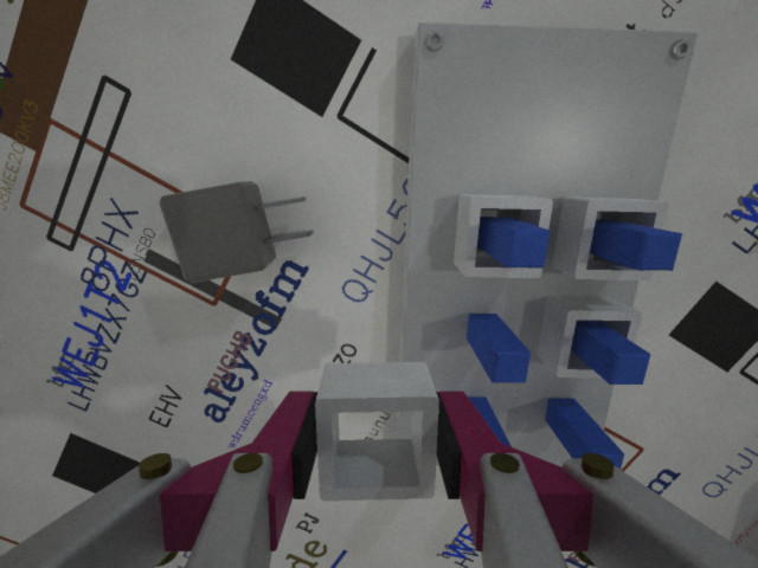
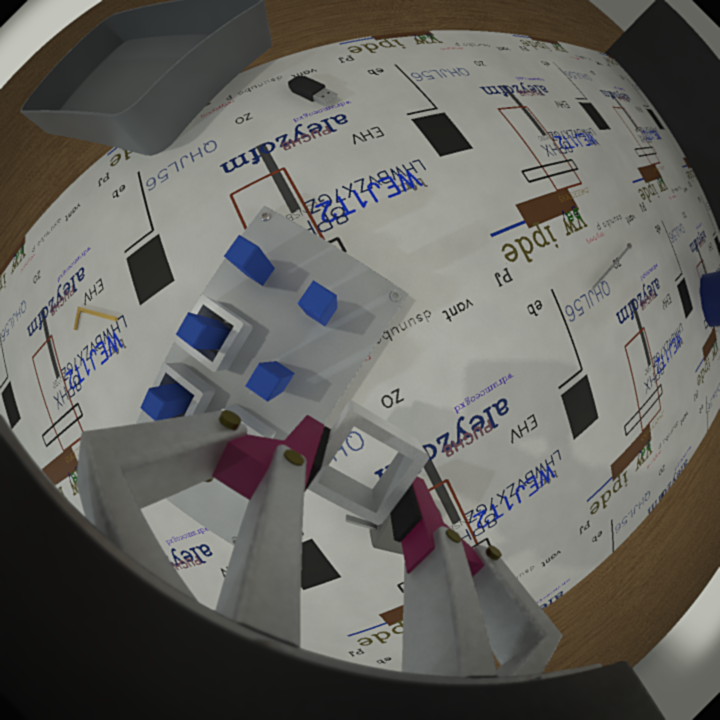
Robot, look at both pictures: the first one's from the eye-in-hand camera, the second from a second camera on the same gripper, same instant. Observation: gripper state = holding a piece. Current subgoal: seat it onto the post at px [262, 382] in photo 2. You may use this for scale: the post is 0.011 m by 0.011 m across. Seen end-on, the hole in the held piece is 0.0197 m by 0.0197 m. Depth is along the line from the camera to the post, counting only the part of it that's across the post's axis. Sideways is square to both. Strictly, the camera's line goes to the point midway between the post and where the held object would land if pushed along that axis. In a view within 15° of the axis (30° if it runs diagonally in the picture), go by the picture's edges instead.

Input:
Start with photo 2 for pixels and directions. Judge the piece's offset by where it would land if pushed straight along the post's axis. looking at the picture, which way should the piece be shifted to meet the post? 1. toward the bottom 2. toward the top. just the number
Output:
2
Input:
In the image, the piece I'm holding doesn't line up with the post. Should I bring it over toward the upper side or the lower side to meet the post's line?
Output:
upper
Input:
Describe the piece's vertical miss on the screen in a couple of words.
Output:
Too far down
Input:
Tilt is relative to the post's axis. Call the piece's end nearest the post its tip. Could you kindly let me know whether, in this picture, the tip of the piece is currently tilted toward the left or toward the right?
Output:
The tip is tilted toward the right.
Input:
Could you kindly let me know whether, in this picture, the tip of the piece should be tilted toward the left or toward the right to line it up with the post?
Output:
The tip should be tilted toward the left.
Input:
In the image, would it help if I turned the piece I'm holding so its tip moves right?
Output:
No
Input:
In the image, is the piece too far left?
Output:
No
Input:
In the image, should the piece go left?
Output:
Yes
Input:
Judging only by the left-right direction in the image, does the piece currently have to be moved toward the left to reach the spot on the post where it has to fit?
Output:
Yes
